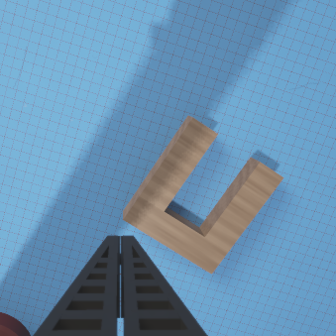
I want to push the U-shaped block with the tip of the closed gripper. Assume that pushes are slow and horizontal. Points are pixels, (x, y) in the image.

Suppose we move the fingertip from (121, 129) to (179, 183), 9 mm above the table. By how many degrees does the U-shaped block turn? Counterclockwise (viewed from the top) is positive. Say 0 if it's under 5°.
0
